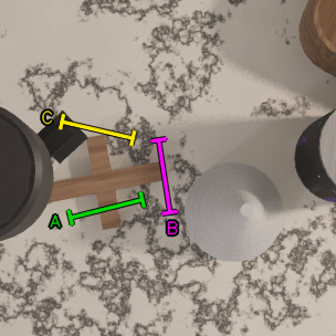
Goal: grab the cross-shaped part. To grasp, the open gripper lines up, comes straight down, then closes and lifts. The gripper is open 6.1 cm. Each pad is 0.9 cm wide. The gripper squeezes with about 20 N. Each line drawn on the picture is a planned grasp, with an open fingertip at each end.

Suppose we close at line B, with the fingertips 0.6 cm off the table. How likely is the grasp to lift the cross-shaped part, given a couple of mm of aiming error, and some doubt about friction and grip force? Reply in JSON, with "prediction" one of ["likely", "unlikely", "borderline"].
{"prediction": "likely"}
